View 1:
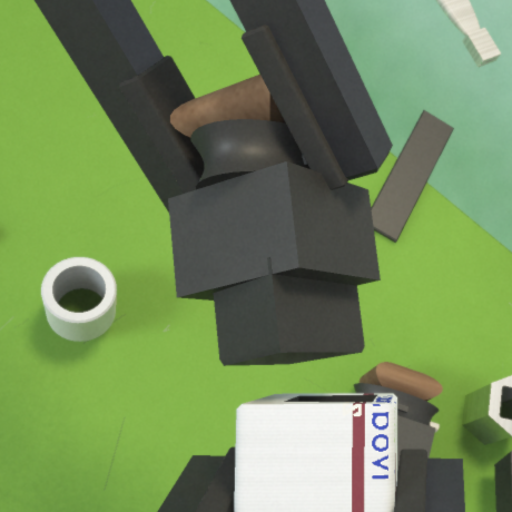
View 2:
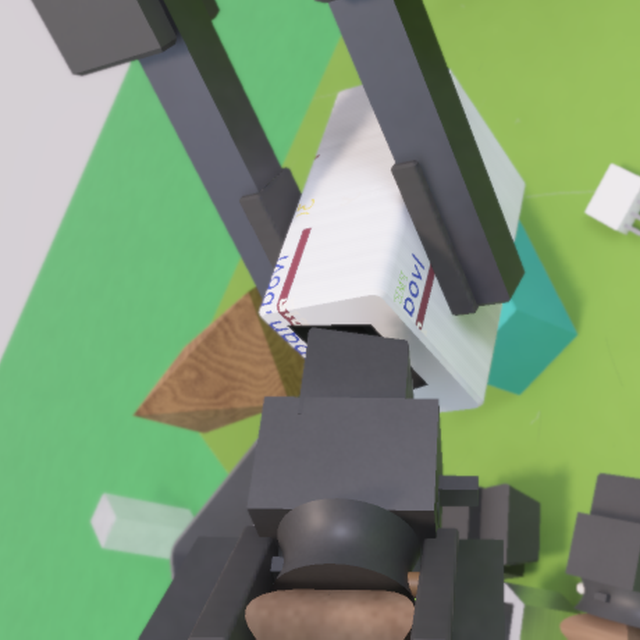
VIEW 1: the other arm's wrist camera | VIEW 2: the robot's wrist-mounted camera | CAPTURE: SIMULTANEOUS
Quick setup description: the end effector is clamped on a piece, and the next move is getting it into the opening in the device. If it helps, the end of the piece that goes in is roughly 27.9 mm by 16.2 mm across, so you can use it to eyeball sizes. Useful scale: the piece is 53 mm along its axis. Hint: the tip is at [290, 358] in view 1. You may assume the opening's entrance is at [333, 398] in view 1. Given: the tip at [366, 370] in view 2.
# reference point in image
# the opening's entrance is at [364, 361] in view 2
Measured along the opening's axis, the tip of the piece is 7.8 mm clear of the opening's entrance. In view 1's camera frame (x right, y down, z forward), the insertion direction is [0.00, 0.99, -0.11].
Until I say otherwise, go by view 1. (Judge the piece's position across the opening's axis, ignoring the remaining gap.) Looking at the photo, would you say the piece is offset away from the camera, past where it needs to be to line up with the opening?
No
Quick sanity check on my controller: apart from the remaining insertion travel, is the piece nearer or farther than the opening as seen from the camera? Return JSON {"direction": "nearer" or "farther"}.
{"direction": "nearer"}
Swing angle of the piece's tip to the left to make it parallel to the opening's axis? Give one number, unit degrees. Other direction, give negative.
7
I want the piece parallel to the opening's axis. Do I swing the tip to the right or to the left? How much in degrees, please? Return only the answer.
7° left
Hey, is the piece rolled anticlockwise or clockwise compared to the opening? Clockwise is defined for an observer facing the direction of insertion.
clockwise
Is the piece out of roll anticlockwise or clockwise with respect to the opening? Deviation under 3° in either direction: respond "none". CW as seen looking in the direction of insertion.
clockwise
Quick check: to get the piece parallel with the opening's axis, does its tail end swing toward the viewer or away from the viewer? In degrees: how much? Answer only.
5° toward
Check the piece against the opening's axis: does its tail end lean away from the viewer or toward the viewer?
away
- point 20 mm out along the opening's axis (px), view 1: [334, 296]
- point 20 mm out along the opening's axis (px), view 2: [338, 455]
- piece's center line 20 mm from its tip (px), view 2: [356, 473]
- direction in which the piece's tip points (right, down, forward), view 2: [0.01, -0.81, 0.58]
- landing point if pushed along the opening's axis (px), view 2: [376, 333]
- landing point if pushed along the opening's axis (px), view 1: [290, 400]
